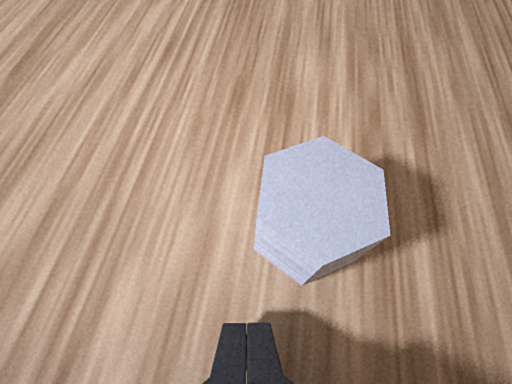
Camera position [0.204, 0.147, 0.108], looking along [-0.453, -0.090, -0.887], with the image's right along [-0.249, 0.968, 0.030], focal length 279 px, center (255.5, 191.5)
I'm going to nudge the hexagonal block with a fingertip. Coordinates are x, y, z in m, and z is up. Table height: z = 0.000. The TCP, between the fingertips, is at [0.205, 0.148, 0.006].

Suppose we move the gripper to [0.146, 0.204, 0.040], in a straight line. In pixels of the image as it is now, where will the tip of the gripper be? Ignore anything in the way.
[487, 175]

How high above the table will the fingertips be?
0.040 m

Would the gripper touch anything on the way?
Yes.

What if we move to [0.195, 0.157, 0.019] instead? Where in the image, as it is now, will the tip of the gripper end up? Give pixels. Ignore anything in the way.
[284, 311]

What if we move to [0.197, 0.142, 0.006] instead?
[235, 309]
